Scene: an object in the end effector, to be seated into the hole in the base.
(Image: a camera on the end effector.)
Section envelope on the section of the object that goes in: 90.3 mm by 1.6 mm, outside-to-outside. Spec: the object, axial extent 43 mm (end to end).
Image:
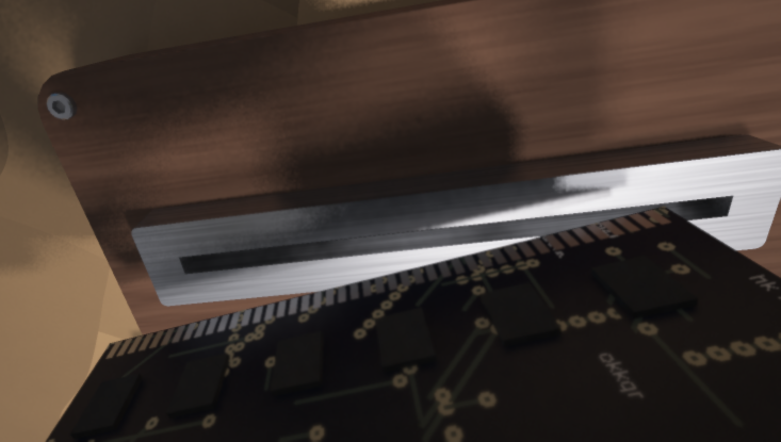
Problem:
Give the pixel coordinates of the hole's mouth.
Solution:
(435,238)
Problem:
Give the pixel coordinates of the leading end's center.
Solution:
(362,284)
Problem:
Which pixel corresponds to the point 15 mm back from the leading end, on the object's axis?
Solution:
(369,360)
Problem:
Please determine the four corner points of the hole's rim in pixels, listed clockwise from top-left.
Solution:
(179,257), (732,195), (726,216), (186,274)
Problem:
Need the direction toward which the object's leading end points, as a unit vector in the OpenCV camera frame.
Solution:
[0.01, -0.42, 0.91]
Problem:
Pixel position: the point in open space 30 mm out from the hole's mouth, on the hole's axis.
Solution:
(490,393)
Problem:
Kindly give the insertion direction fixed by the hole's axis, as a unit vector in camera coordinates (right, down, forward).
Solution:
[0.05, -0.42, 0.90]
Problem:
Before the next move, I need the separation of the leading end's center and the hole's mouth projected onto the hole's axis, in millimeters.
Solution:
8.0
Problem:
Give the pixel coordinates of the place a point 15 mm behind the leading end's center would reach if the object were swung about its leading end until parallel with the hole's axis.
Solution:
(365,360)
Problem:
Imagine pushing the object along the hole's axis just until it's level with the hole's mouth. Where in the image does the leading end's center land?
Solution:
(361,255)
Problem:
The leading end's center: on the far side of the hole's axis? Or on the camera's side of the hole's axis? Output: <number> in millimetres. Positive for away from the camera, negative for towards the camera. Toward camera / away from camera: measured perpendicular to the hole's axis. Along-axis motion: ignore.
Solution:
1.0
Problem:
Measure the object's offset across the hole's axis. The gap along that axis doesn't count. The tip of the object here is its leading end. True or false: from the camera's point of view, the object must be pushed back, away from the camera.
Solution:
False
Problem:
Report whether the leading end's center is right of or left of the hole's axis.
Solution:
Left
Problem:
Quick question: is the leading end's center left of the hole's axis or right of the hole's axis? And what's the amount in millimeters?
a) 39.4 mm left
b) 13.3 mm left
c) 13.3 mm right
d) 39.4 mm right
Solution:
b
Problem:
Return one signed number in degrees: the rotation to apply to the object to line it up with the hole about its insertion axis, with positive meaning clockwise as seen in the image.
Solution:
8
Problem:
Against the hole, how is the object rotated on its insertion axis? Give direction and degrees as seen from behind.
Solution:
Anticlockwise 8°
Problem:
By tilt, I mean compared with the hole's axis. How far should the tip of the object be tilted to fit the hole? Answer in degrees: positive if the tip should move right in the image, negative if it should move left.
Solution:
+2°
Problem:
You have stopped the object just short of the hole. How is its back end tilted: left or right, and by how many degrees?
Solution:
Right, 2°
